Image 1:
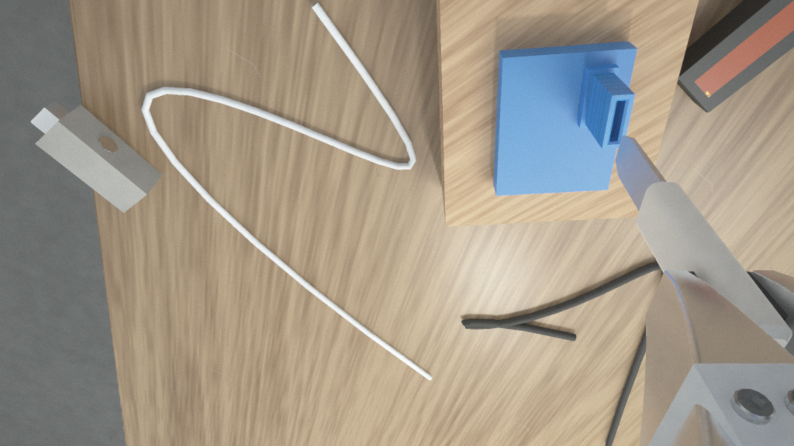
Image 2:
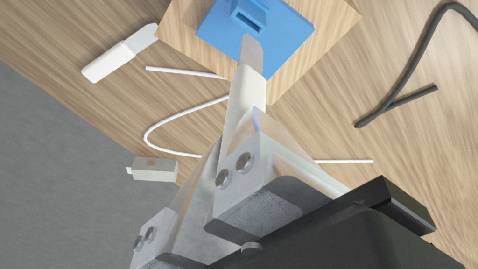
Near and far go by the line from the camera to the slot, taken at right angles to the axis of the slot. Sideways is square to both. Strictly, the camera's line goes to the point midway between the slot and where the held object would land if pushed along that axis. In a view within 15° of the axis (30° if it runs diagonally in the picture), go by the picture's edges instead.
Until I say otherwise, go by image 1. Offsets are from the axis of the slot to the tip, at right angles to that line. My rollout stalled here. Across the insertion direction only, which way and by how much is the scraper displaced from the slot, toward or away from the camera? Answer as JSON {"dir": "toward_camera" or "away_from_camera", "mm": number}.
{"dir": "away_from_camera", "mm": 2.8}

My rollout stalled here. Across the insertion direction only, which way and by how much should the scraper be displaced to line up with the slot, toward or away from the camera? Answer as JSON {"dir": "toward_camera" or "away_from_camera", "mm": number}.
{"dir": "toward_camera", "mm": 2.8}

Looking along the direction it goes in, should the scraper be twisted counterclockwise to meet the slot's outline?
Yes.

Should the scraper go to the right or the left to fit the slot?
It should go to the right.

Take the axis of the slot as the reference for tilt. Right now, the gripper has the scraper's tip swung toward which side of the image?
Right

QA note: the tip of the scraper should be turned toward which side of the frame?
Left

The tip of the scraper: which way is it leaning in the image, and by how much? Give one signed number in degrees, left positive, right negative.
-1.7°

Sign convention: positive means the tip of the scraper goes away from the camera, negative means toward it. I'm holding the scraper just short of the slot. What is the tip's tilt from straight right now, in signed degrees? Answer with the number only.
2.7

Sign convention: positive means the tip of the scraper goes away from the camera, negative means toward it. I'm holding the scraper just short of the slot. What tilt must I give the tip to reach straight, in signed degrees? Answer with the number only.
-2.7

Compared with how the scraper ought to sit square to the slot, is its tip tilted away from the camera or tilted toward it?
Away from the camera
